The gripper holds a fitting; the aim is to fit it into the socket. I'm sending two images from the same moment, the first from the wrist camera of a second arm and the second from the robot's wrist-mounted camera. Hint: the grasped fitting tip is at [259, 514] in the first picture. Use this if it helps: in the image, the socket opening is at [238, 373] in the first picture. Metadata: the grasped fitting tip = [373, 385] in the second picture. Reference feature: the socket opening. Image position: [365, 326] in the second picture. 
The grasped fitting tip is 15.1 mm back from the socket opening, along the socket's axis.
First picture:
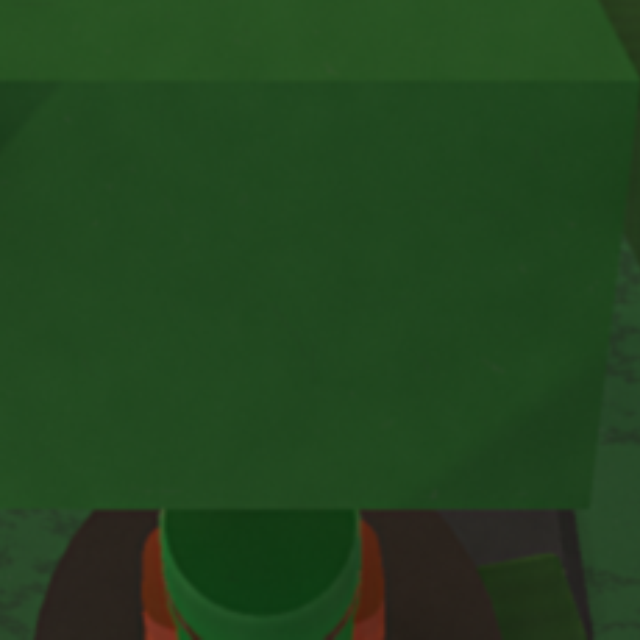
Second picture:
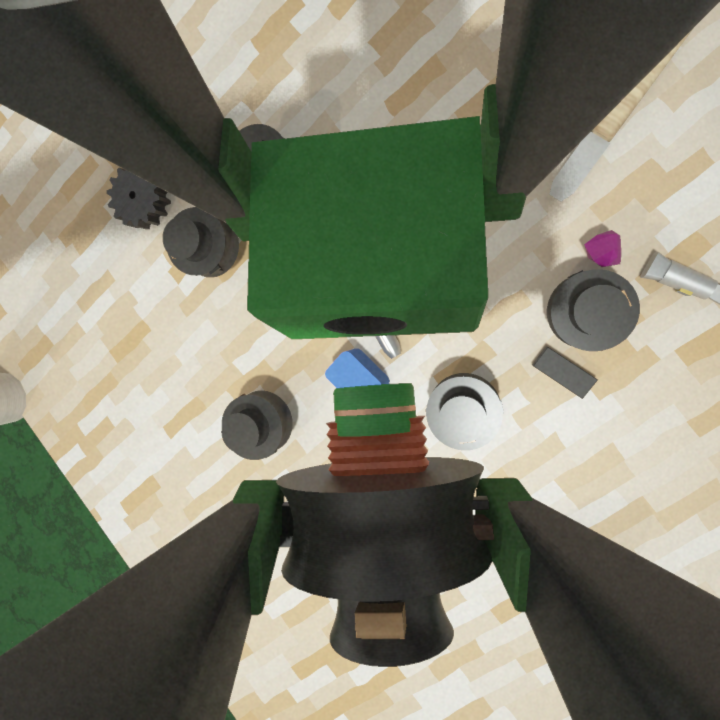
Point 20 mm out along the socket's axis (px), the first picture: [235, 534]
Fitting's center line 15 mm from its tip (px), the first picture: [264, 617]
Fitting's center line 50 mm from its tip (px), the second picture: [389, 603]
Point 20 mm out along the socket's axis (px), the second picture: [365, 407]
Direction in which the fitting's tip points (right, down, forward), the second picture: [-0.07, -0.99, 0.08]
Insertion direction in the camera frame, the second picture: [-0.01, -0.99, 0.15]
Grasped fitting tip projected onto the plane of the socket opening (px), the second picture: [372, 324]
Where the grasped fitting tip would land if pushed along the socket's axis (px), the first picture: [262, 391]

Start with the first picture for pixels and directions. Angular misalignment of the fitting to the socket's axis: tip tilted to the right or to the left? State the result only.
Left

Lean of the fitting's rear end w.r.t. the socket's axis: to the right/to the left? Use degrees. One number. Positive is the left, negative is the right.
-3

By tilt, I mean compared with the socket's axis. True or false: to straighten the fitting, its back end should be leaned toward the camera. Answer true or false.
true

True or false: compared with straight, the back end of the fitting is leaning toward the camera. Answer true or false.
false

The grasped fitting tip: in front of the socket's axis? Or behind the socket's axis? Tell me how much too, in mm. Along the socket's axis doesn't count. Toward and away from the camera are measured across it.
In front, 2 mm

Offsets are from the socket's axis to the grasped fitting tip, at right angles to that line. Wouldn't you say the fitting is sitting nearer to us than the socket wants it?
Yes

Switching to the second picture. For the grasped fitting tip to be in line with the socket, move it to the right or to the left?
Left

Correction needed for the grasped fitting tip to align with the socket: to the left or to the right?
Left
